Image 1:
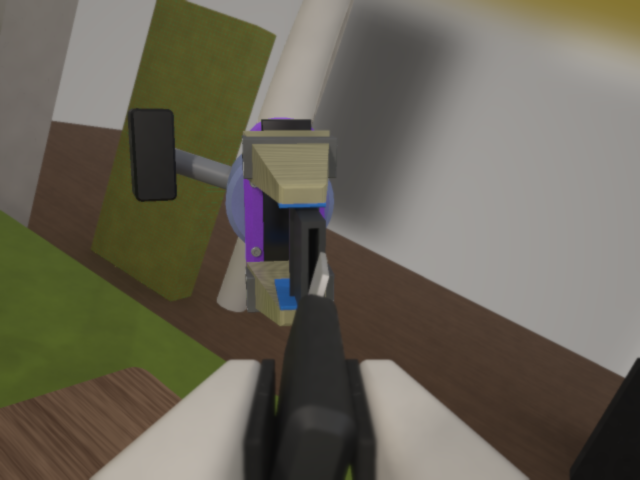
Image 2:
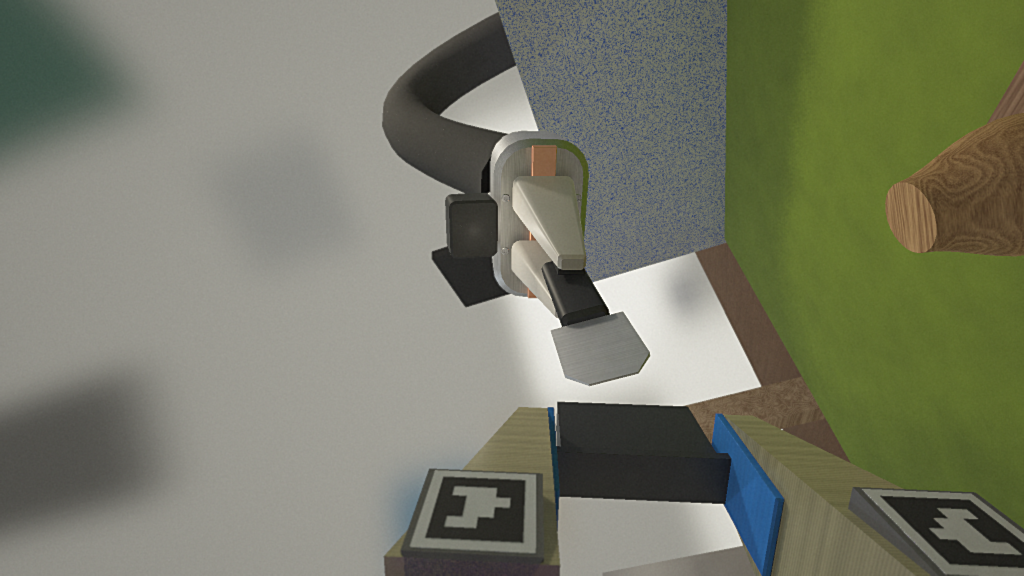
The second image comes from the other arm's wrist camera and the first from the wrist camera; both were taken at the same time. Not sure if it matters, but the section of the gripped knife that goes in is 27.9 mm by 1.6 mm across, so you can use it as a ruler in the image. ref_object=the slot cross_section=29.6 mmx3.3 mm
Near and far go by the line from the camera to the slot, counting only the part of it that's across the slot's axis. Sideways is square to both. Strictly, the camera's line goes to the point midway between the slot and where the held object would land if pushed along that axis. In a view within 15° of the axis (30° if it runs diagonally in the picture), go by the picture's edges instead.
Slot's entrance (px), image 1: (313, 270)
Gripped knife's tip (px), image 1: (310, 290)
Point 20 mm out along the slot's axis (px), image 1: (322, 292)
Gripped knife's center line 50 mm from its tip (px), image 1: (310, 347)
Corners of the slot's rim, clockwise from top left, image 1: (308, 229), (318, 228), (317, 310), (308, 311)
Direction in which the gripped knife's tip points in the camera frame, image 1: [0.00, -0.16, 0.99]
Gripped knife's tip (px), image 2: (613, 379)
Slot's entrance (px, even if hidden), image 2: (621, 417)
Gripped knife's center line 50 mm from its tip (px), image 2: (580, 308)
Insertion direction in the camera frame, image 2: [-0.05, 0.25, -0.97]
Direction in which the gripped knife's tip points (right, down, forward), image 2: [0.07, 0.38, -0.92]
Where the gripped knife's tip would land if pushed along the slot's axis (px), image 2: (623, 406)
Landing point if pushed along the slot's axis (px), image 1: (303, 272)
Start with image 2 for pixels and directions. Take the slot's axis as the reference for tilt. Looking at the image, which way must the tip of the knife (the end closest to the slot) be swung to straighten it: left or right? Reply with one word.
left
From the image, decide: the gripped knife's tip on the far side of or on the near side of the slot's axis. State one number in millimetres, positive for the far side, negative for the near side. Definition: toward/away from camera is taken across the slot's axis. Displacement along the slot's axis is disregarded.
-3.0
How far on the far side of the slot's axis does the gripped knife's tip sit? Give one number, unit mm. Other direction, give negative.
-3.0
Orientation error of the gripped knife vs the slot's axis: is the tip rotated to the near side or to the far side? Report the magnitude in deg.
Far side, 10 degrees
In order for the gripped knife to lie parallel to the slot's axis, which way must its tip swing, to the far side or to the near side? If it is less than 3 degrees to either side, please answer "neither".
Near side
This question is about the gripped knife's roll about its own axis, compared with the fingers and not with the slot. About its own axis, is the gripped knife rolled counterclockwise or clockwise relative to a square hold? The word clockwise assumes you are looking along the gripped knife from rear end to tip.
Clockwise
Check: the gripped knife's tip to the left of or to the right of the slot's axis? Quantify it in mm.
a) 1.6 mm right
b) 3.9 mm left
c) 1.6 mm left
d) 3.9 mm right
a
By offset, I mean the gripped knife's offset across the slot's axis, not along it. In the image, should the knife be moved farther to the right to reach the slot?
No
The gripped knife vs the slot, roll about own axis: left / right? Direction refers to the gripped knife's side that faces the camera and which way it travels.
Left
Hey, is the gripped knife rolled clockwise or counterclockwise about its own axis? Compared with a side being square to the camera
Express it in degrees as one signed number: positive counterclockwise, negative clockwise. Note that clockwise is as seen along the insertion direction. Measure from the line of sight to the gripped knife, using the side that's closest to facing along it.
11
